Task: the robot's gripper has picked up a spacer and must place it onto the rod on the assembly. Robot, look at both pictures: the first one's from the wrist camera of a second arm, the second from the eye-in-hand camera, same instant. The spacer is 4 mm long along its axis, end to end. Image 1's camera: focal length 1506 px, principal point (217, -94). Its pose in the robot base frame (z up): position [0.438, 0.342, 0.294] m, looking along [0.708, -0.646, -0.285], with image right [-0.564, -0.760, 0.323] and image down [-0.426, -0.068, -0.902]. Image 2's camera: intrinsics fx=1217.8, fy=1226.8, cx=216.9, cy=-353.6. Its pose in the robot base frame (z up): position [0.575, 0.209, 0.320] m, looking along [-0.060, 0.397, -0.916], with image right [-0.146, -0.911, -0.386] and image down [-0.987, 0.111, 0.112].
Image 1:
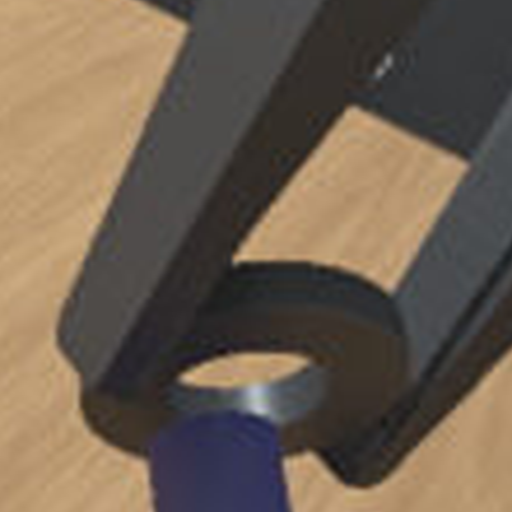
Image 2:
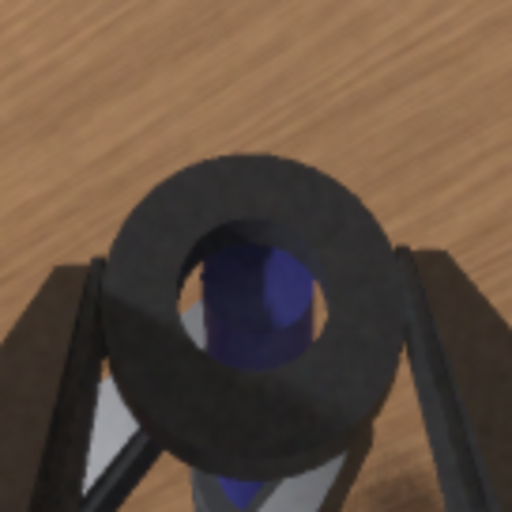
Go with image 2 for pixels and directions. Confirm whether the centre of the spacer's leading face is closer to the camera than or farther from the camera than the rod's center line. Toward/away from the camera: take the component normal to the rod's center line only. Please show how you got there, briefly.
Image 2: leading end at (252, 315), rod at (257, 275)
Image 1: leading end at (247, 394), rod at (212, 440)
Let g be the gap along the axis, d the offset away from image 2's camera, and s the offset to the right in image 2
s ≈ -0.7 mm
In image 2 it looks -3.2 mm out along the axis: 0.49 g + 0.87 d = -3.2
In image 1 it looks 3.1 mm out along the axis: 0.92 g - 0.23 d - 0.31 s = 3.1
Solving: g = 1.9 mm, d = -4.8 mm
Answer: Closer
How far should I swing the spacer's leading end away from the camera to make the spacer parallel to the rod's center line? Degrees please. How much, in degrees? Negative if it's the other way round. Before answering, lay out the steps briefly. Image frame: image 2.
If it were straight, the spacer would be seen about 28° from end-on
It's seen about 28° from end-on
Its back end leans 28 - 28 = 0°
Answer: 0
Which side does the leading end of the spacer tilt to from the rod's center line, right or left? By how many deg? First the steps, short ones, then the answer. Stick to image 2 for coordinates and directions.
Leading end at (252, 315)
10 mm back along its center line: (254, 254)
If it were straight, that would be at (249, 253)
The difference has a component of 5.1 px right
At about 11.38 px/mm, that's 5.1 / 11.38 = 0.4 mm
Its back end leans asin(0.4 / 10) = 2° that way, so its leading end points left
Answer: Left, 2°
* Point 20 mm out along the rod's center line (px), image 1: (181, 229)
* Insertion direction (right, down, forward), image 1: [0.14, 0.73, -0.67]
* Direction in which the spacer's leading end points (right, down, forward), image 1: [0.11, 0.71, -0.69]
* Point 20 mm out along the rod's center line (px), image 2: (252, 147)
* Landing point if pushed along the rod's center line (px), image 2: (252, 326)
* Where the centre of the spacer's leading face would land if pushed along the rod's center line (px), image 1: (251, 416)
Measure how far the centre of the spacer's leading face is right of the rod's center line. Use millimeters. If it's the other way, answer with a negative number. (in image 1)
3.5
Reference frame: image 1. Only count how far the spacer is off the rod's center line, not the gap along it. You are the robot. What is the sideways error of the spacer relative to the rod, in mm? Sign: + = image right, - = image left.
+3.5 mm
